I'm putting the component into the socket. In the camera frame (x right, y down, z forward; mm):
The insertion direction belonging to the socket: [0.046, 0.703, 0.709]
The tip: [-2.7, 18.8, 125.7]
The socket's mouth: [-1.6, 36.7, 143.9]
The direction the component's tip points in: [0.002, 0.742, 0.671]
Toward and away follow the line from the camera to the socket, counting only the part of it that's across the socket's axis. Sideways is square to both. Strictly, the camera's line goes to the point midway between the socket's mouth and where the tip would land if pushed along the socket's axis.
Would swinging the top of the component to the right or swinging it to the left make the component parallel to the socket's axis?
Left
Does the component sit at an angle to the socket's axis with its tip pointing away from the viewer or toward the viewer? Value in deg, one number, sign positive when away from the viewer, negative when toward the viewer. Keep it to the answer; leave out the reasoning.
-3
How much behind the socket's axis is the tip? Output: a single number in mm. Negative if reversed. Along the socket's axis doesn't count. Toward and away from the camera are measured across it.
-0.1
